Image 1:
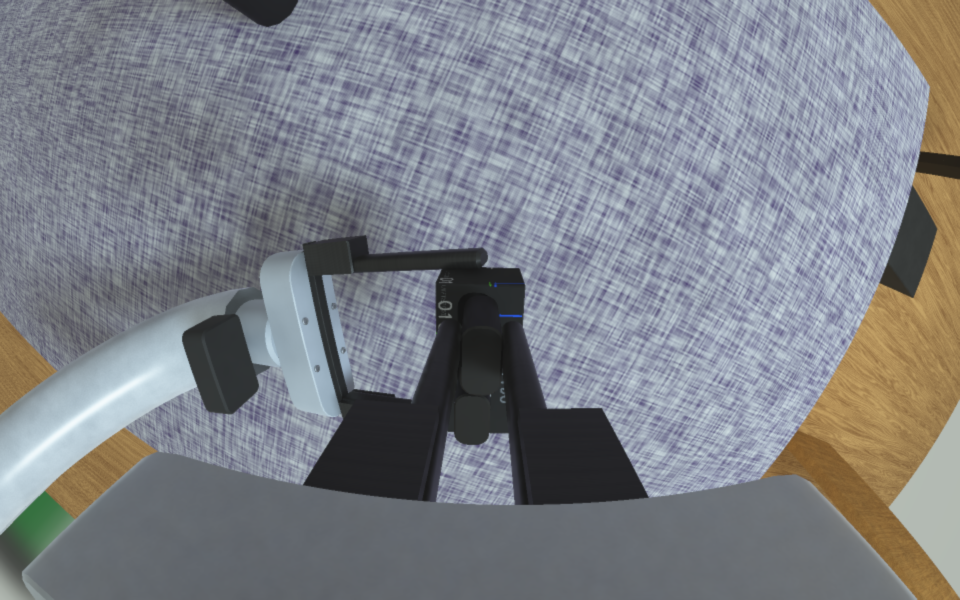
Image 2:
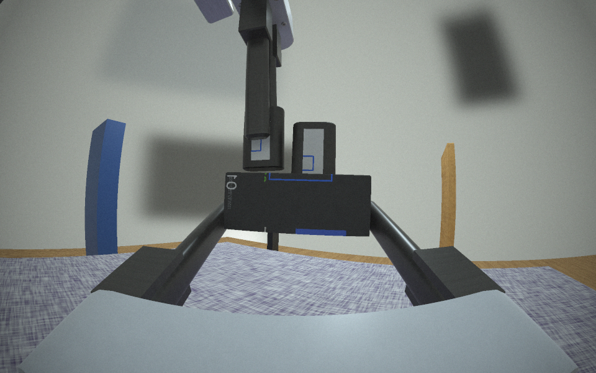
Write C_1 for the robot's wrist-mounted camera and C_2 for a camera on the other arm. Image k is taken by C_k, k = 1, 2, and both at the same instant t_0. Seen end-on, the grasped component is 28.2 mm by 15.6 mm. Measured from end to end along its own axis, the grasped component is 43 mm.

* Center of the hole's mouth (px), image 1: (475, 322)
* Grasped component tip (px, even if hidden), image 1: (480, 324)
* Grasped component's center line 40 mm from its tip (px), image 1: (481, 360)
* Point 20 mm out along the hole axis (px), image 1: (474, 339)
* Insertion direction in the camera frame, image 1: [0.02, -0.32, 0.95]
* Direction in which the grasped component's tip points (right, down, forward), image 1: [0.00, -0.27, 0.96]
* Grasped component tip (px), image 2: (263, 169)
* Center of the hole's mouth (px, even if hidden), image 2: (263, 176)
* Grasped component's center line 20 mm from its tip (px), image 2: (263, 140)
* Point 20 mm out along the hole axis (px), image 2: (265, 146)
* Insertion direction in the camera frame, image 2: [-0.04, 1.00, -0.06]
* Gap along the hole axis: 4.7 mm
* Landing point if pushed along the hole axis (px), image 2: (263, 176)
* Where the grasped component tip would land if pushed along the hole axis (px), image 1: (480, 320)
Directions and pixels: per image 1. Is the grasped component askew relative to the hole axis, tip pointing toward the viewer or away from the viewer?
Away
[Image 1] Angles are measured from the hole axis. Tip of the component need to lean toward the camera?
Yes
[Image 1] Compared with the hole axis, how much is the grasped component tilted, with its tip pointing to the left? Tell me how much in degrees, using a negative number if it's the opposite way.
1
